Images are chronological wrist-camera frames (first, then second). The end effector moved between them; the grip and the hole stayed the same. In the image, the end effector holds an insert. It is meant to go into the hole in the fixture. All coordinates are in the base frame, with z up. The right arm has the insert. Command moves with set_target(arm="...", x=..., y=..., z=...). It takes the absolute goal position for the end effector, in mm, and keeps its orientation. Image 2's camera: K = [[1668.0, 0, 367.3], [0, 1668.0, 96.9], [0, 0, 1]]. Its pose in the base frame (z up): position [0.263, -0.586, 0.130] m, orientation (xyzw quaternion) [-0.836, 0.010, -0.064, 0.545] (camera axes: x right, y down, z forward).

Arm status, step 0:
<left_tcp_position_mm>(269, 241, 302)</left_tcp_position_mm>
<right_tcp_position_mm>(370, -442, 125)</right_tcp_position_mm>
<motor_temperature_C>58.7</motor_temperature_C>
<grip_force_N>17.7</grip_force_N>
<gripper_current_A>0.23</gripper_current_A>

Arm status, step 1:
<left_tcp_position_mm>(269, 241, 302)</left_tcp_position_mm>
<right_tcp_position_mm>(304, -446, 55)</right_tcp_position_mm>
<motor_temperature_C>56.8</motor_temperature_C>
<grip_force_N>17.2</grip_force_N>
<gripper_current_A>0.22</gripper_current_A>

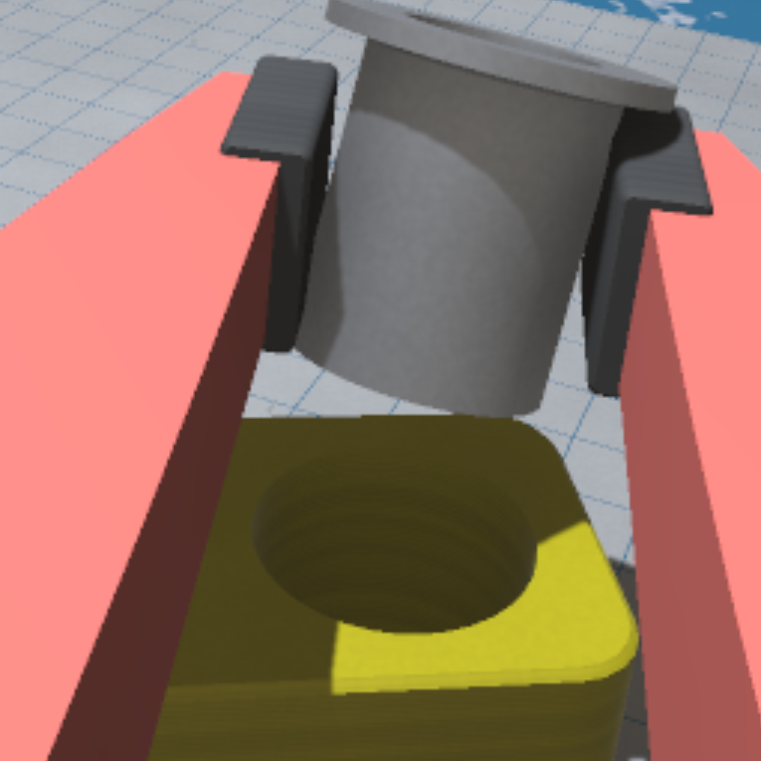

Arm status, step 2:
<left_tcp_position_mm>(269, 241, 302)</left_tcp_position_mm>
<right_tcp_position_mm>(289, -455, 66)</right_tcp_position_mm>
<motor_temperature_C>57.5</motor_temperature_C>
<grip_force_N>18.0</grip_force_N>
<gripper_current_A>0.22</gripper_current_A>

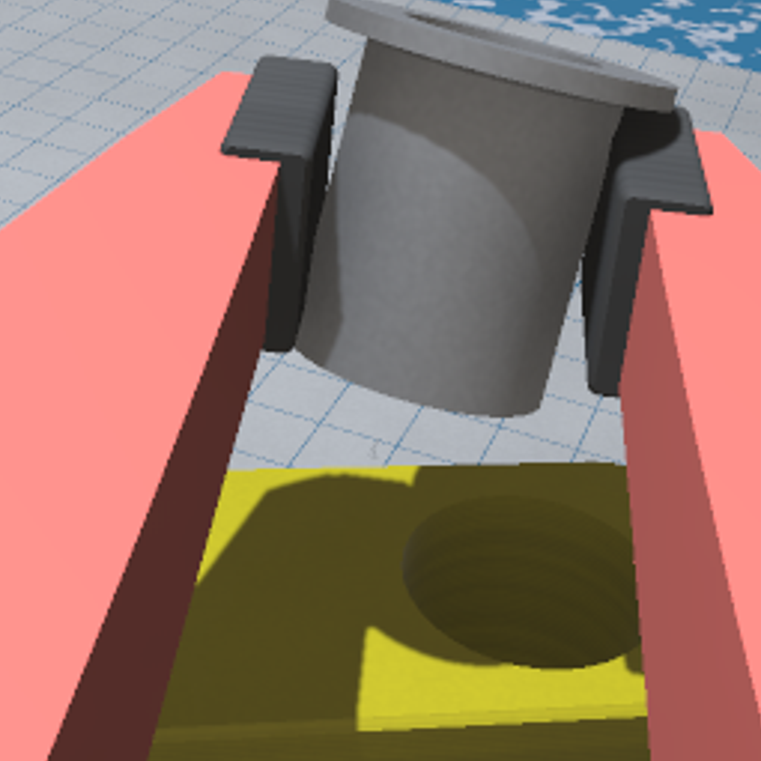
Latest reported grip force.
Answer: 18.0 N
